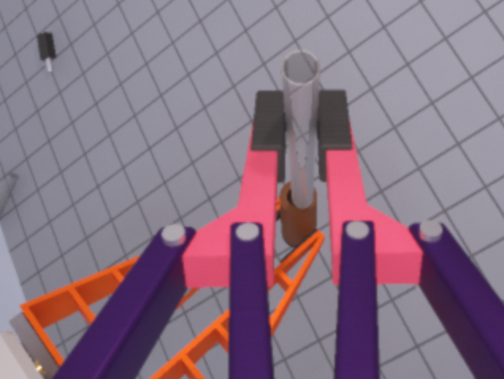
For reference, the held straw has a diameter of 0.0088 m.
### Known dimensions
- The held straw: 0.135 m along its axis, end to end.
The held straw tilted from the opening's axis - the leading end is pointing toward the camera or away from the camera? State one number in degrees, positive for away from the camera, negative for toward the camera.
16
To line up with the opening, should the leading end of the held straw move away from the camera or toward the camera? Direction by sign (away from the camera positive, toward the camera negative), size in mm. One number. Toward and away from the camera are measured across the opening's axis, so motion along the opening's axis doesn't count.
2.6
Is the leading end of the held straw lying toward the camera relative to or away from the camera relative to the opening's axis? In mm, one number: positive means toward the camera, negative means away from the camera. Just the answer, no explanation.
2.6
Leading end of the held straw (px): (302, 197)
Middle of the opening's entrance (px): (298, 196)
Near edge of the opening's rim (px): (298, 206)
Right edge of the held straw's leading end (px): (313, 197)
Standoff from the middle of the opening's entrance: 3.4 mm
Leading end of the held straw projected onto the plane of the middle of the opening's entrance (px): (302, 201)
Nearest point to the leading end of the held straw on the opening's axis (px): (298, 192)
